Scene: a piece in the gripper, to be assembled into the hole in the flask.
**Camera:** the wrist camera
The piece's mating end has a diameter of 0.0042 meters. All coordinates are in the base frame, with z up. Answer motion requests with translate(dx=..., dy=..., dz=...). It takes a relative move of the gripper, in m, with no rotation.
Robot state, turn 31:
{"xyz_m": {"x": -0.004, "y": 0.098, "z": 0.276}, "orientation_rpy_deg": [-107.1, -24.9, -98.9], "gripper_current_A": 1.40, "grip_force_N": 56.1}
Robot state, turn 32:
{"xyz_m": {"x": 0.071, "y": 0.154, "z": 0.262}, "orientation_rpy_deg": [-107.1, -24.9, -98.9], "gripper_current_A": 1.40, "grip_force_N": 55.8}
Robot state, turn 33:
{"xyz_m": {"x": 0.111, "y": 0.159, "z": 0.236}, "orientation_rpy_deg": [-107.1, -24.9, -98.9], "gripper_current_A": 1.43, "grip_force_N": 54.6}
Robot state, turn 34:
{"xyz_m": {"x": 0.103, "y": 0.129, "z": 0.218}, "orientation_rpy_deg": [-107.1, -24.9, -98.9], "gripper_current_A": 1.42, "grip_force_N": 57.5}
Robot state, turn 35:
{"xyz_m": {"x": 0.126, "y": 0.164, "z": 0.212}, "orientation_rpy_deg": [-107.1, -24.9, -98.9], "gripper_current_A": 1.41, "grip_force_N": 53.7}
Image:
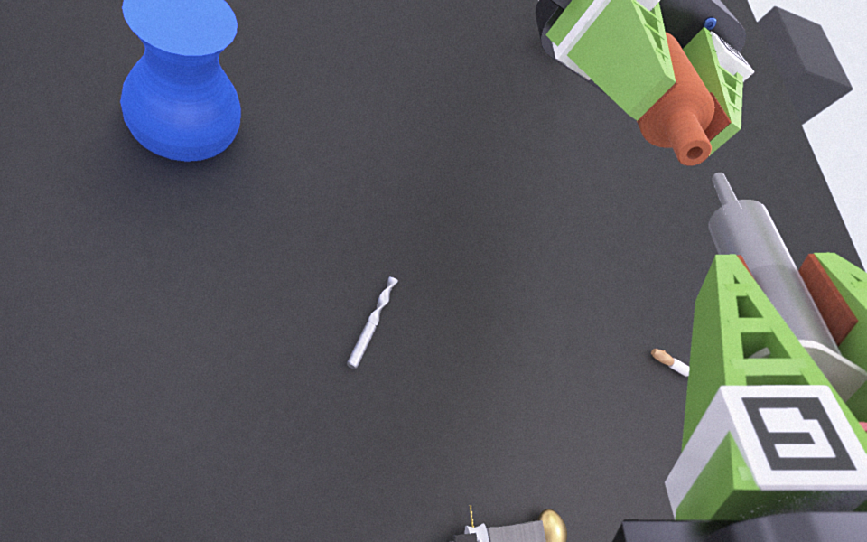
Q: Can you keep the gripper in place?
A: translate(dx=0.000, dy=0.000, dz=0.000)
